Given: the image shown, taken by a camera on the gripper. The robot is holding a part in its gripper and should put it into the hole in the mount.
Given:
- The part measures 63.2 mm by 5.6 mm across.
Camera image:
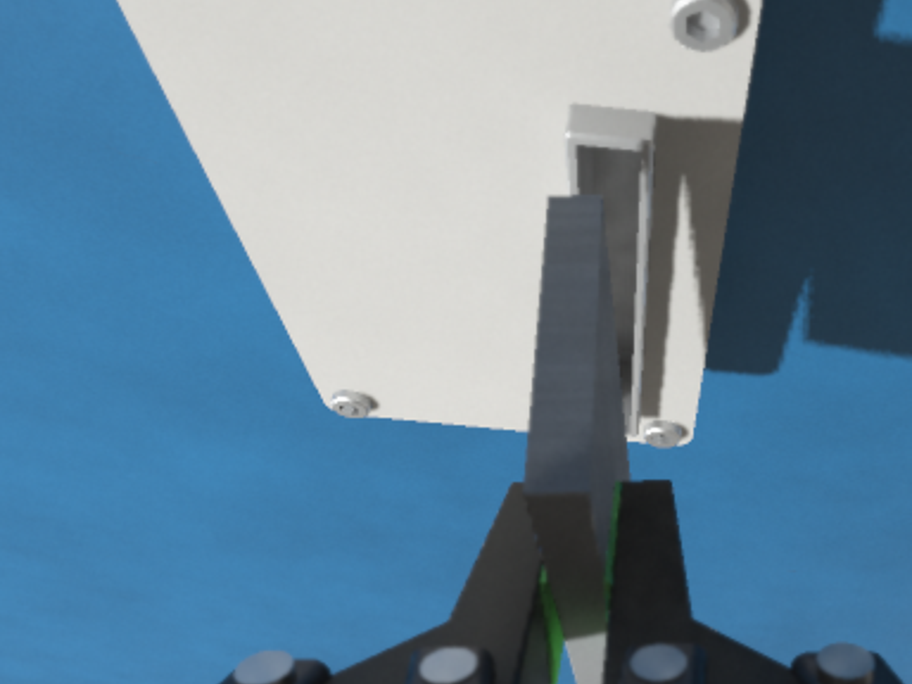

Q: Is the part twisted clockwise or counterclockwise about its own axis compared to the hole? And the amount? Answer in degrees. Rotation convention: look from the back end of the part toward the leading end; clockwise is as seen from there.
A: Counterclockwise, 4°

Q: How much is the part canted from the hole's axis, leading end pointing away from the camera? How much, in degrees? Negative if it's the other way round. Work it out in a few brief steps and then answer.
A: If it were straight, the part would be seen about 58° from end-on
It's seen about 52° from end-on
Its back end leans 58 - 52 = 6° closer to the camera, so its leading end points farther from the camera
=> 6

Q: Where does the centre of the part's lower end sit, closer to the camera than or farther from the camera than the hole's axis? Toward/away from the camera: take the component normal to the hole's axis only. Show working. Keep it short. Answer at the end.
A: Leading end at (599, 382), hole at (608, 319)
Gap along the axis ≈ 13.1 mm
Pushed straight in, it lands at (610, 301)
Its miss has a component of 18.3 px closer to the camera
Scale that way ≈ 4.26 px/mm
Offset = 18.3 / 4.26 = 4.3 mm
=> Closer

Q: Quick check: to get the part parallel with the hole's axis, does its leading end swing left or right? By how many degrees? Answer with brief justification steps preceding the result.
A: Leading end at (599, 382)
30 mm back along its center line: (591, 589)
If it were straight, that would be at (571, 599)
The difference has a component of 18.4 px right
At about 8.62 px/mm, that's 18.4 / 8.62 = 2.1 mm
Its back end leans asin(2.1 / 30) = 4° that way, so its leading end points left
=> Right, 4°

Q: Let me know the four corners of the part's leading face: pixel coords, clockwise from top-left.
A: (548, 194), (602, 193), (633, 505), (597, 505)

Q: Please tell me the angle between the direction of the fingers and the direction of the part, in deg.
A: 30°

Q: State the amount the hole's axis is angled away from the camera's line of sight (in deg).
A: 55°

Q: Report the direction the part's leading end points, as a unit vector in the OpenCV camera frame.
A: [-0.01, -0.85, 0.52]

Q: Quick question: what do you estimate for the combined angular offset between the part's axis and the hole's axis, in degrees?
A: 8°
